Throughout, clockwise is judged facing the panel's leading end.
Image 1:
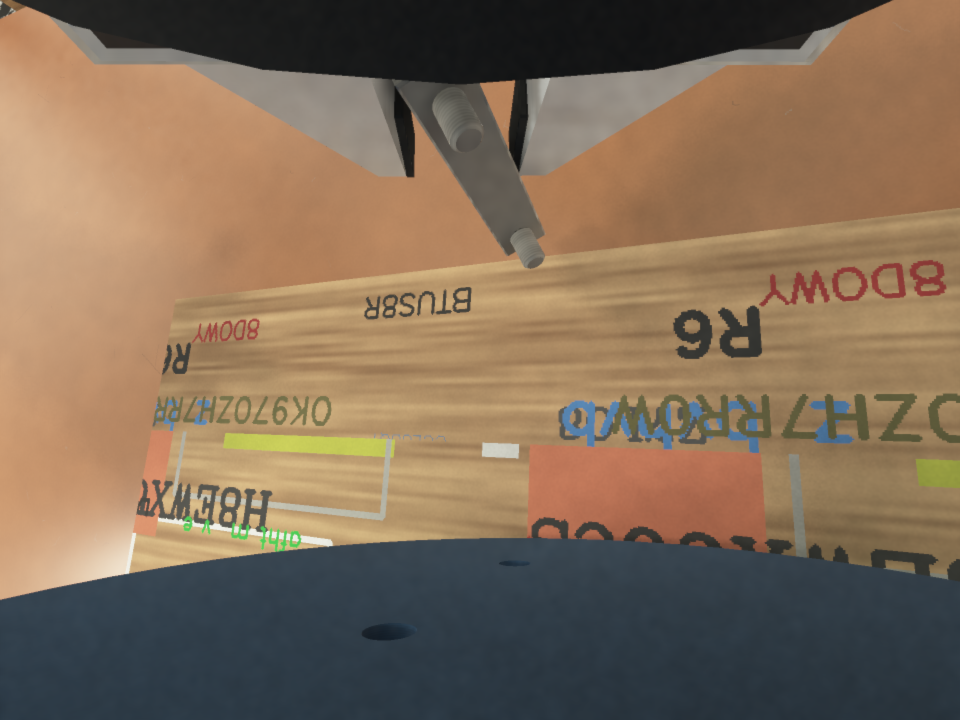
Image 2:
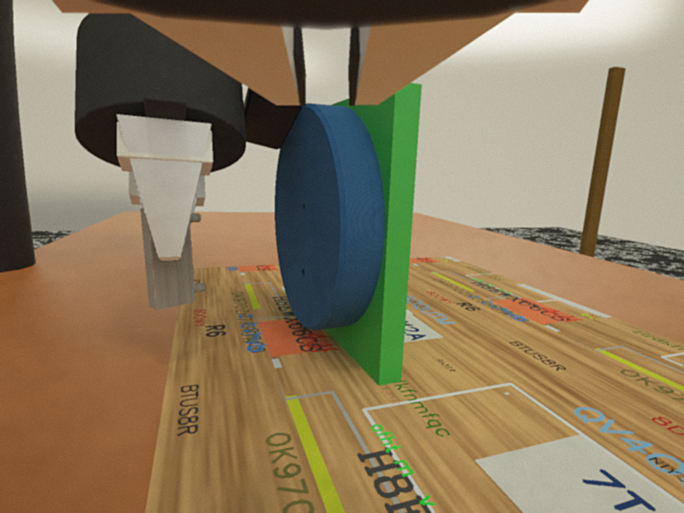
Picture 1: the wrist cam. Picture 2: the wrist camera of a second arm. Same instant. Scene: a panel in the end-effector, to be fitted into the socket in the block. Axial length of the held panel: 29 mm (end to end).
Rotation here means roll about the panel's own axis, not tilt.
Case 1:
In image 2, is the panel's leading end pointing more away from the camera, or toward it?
Away
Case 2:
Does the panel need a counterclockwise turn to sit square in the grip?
No
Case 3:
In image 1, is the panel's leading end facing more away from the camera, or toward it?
Toward
